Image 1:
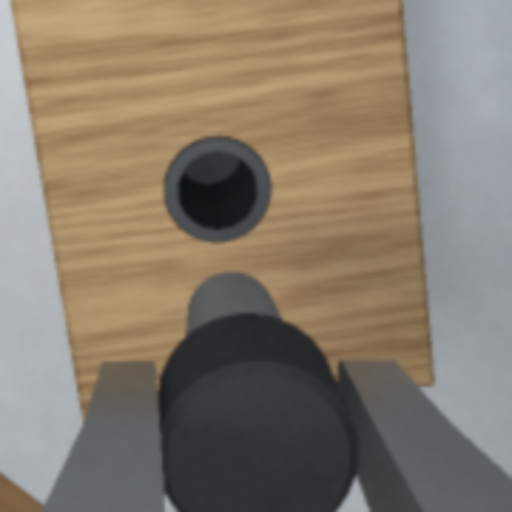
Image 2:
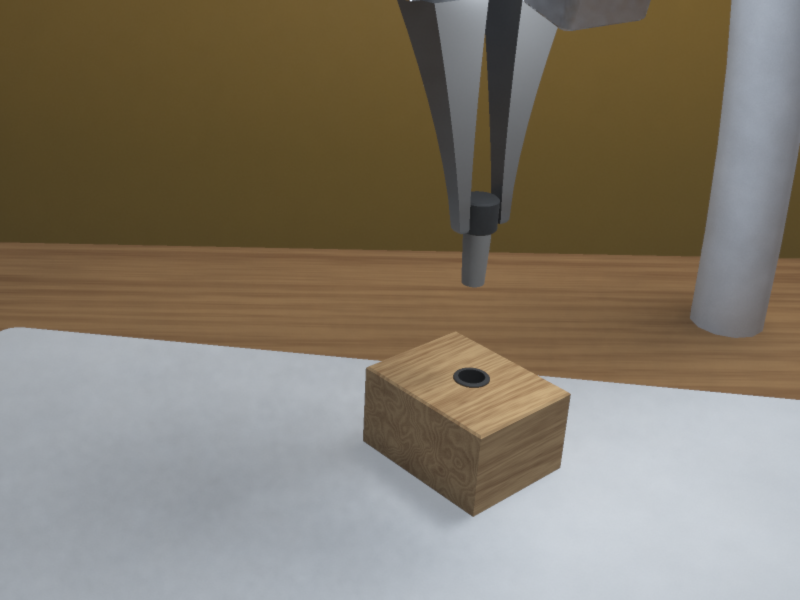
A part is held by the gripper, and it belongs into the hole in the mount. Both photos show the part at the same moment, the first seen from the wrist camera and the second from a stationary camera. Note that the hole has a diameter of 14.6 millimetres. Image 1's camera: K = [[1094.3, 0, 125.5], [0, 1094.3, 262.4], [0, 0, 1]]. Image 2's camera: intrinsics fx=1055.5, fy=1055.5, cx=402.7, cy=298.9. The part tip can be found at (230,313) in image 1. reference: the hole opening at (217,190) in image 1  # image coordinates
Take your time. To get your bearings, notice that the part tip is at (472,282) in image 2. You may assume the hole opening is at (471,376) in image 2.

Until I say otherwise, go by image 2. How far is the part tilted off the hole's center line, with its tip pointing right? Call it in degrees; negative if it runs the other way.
0
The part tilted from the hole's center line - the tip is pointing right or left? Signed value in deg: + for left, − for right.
0
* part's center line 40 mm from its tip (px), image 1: (252,432)
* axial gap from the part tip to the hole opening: 52.8 mm
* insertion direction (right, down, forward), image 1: [0.04, -0.26, 0.97]
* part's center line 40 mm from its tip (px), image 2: (479,210)
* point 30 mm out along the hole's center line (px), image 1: (226,228)
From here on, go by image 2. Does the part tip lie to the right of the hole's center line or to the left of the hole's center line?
left
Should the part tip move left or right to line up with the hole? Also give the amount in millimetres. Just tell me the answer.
right, 3.9 mm
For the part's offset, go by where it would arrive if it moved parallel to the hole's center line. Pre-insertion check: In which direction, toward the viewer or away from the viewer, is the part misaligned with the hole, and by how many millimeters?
Away from the viewer, 5.3 mm
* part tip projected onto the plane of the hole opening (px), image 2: (464,370)
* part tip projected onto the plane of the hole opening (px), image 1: (214,226)
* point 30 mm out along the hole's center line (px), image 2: (476,326)
